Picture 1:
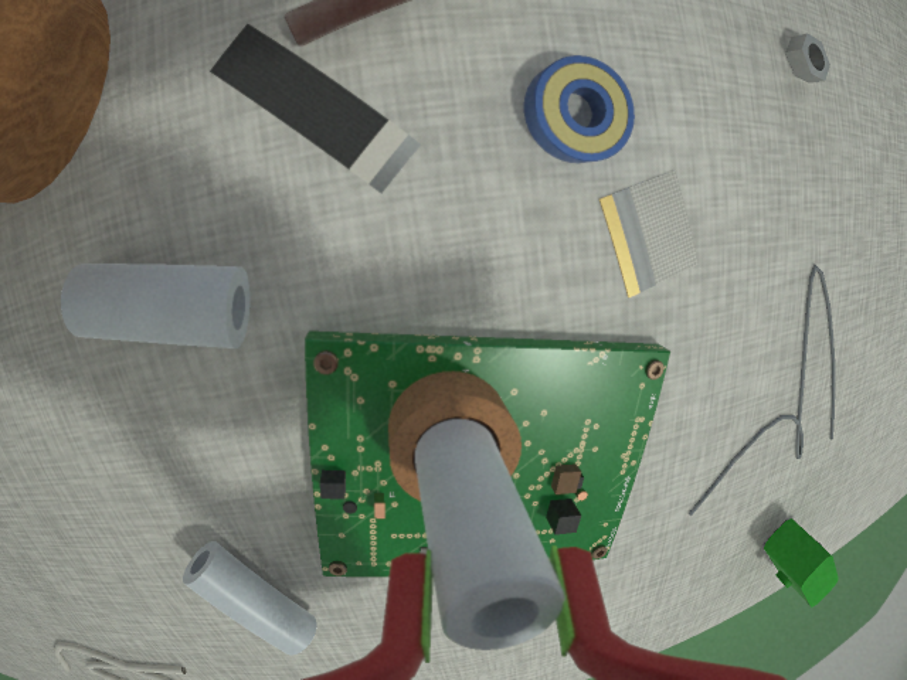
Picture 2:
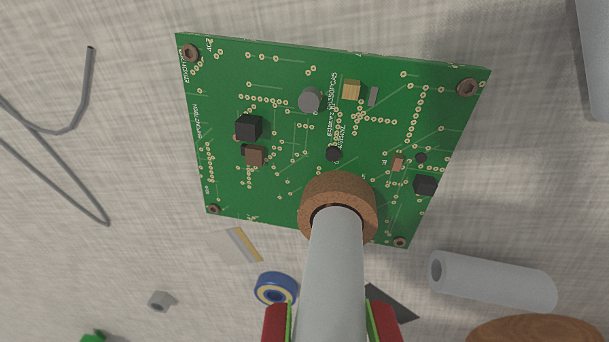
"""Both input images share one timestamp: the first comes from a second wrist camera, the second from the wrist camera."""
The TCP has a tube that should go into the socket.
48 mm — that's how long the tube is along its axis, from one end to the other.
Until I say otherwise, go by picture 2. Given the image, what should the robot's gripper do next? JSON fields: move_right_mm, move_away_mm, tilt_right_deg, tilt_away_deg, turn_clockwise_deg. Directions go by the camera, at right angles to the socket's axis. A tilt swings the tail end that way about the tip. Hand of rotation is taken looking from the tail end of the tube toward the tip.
{"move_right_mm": -0.4, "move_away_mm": -0.5, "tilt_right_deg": 0, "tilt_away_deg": 0, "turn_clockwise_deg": 0}
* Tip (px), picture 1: [455, 454]
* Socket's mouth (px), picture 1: [457, 455]
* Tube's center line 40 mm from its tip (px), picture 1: [493, 580]
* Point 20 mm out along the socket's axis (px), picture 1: [472, 508]
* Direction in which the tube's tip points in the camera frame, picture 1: [-0.15, -0.31, 0.94]
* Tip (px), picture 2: [337, 224]
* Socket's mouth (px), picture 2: [336, 223]
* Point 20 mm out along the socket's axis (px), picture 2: [333, 266]
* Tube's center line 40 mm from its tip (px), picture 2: [329, 331]
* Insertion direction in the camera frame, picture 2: [0.16, -0.54, 0.83]
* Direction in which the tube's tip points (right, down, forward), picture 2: [0.16, -0.54, 0.83]
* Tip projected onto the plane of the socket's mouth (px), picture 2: [337, 224]
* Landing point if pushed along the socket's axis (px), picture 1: [455, 454]
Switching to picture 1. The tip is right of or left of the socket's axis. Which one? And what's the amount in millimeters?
Left, 0.3 mm
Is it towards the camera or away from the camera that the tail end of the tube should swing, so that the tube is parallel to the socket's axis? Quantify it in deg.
0°
